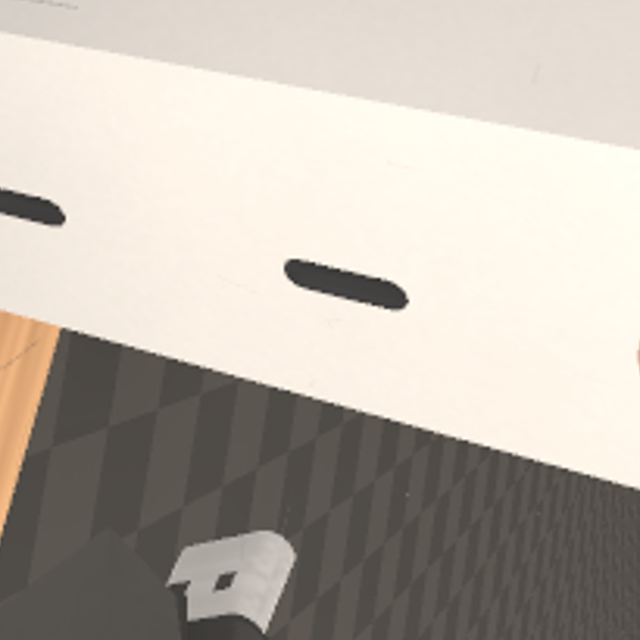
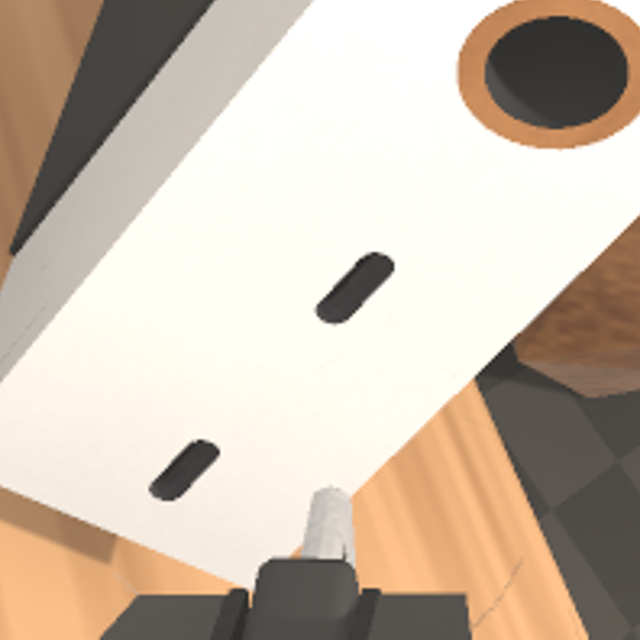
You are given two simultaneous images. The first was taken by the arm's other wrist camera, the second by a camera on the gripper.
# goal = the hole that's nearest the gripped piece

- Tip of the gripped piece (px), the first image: (238, 551)
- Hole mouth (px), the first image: (344, 284)
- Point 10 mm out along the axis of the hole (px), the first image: (293, 407)
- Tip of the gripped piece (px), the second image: (334, 529)
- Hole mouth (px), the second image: (354, 288)
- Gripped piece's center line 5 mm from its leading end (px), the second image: (321, 601)
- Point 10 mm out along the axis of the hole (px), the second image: (341, 401)
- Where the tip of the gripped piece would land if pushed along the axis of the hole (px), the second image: (362, 291)
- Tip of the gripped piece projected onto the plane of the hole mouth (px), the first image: (346, 291)
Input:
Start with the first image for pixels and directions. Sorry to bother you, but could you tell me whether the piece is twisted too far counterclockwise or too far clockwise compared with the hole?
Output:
Counterclockwise
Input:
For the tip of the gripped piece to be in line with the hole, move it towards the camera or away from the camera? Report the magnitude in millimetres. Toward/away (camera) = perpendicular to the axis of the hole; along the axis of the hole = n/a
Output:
Towards, 1 mm
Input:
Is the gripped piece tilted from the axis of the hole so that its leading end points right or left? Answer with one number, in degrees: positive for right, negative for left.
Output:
1
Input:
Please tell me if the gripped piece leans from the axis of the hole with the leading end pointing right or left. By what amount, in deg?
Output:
Right, 1°
